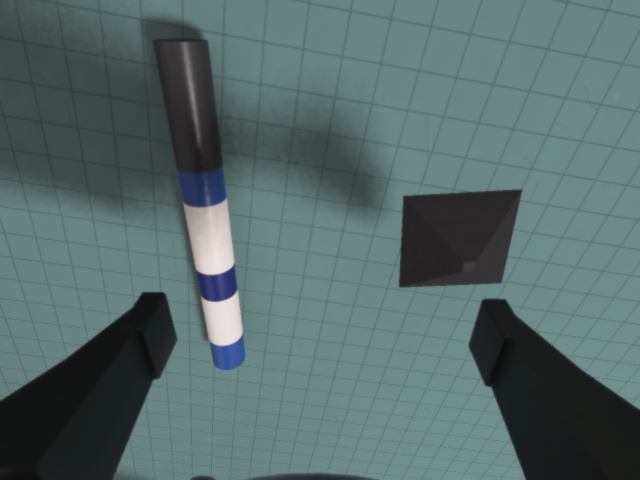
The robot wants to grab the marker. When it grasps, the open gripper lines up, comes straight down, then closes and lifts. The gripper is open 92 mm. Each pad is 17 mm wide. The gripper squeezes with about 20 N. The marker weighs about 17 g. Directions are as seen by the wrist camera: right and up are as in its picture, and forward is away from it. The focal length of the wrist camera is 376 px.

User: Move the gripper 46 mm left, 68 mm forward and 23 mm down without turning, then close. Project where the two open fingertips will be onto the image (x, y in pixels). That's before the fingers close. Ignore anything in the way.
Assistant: (132, 334) and (321, 338)

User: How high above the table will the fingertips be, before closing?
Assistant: 7 mm

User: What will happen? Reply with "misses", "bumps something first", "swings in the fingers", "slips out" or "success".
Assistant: success

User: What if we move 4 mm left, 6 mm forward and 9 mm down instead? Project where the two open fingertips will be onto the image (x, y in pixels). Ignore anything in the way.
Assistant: (167, 339) and (452, 345)

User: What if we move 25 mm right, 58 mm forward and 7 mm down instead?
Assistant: (276, 306) and (476, 310)

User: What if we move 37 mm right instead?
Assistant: (292, 317) and (595, 323)
